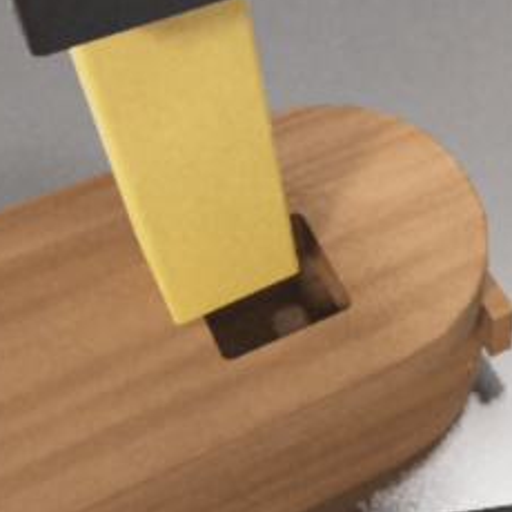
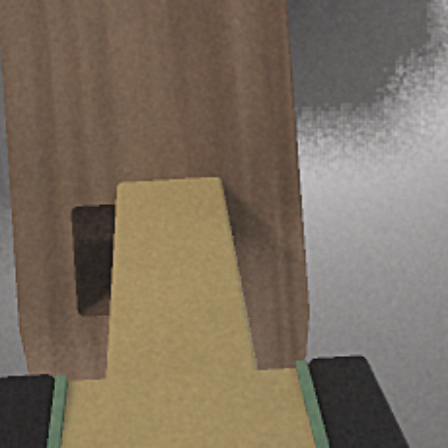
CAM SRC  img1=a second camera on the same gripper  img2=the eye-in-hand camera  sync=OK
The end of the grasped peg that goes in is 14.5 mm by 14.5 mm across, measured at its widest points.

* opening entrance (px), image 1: (264, 282)
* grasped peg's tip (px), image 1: (216, 250)
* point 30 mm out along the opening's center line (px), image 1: (233, 95)
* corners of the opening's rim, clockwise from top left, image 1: (176, 259), (300, 210), (355, 305), (225, 363)
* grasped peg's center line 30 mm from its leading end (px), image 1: (164, 65)
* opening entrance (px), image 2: (128, 258)
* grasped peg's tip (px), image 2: (172, 233)
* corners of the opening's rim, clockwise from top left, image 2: (70, 206), (179, 200), (187, 310), (77, 317)
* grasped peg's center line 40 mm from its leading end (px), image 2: (184, 417)
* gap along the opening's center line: 0.4 mm
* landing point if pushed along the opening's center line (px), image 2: (172, 232)
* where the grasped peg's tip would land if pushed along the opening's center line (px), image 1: (216, 252)
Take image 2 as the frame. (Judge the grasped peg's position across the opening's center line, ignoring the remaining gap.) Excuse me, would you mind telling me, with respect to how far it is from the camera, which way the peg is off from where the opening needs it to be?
Too near the camera
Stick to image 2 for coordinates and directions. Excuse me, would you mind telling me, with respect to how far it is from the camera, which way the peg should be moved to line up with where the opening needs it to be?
Farther from the camera
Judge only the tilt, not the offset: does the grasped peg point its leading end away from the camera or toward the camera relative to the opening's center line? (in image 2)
away
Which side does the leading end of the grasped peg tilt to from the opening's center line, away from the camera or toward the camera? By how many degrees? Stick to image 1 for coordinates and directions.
away, 1°
